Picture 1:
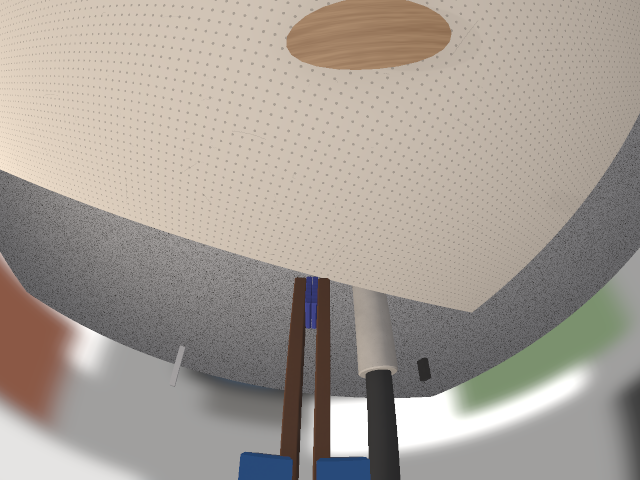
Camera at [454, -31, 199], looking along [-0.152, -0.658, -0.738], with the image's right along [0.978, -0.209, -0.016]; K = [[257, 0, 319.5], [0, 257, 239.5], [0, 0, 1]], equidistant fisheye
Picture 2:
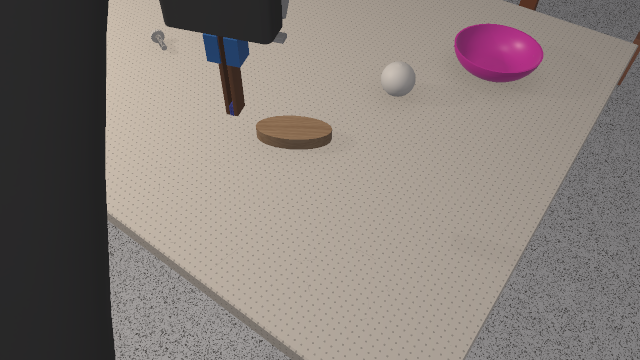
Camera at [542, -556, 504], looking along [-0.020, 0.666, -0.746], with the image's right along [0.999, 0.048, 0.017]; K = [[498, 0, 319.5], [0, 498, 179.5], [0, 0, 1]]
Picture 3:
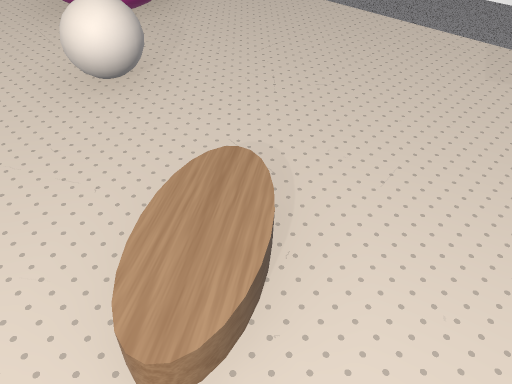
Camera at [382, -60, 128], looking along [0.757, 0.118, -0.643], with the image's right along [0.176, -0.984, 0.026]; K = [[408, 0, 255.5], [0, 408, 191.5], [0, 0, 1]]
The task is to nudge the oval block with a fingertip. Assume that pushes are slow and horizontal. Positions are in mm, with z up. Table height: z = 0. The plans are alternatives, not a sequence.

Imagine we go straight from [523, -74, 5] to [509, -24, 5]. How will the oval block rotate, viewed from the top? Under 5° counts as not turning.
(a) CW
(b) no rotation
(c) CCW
c

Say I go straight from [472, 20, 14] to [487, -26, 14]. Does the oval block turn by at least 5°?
No

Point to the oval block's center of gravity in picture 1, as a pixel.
[369, 33]

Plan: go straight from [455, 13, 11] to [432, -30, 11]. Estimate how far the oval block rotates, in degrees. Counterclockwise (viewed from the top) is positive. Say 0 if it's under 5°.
23

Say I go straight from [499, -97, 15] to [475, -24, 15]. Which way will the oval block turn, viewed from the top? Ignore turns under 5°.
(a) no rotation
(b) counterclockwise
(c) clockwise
c

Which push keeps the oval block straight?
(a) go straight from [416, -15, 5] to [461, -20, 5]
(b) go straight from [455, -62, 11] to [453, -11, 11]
(a)
